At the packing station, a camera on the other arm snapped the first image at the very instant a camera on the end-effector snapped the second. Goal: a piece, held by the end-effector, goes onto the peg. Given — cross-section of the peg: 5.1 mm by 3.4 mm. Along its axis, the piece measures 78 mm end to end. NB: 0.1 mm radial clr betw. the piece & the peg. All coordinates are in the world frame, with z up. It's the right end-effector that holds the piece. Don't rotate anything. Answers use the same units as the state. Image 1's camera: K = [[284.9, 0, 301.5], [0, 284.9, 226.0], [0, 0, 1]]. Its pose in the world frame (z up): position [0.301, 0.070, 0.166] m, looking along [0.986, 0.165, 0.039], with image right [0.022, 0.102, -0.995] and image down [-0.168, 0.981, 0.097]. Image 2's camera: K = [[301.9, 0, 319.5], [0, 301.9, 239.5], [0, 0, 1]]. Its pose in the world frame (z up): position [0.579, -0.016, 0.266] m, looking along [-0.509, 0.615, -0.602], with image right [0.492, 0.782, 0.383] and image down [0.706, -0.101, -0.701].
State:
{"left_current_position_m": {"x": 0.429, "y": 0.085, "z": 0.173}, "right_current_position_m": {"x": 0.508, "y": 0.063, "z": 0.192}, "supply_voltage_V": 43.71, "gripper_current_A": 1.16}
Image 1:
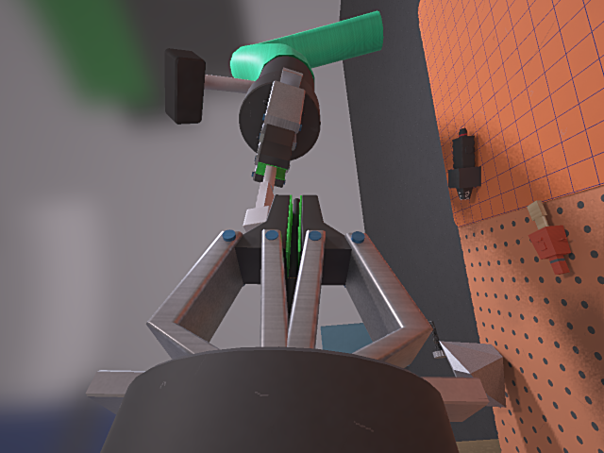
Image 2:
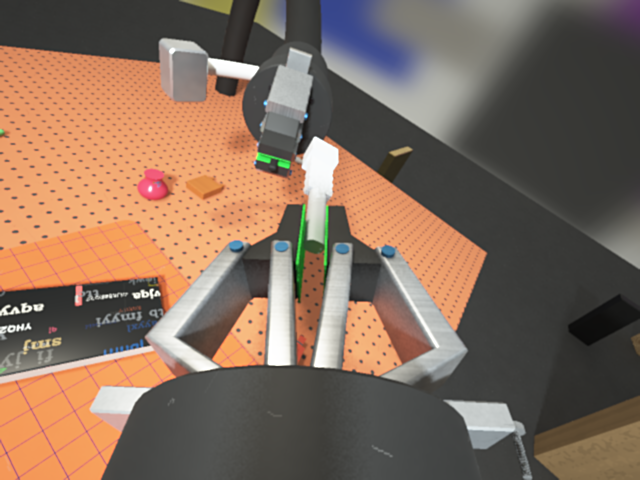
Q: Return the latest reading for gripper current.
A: 1.16 A
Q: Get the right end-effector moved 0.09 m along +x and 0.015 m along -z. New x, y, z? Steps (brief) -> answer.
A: Now at {"x": 0.508, "y": 0.063, "z": 0.192}
Move by {"x": 0.090, "y": 0.000, "z": -0.015}
x: 0.508 + 0.090 = 0.598
y: 0.063 + 0.000 = 0.063
z: 0.192 - 0.015 = 0.177
Answer: {"x": 0.598, "y": 0.063, "z": 0.177}
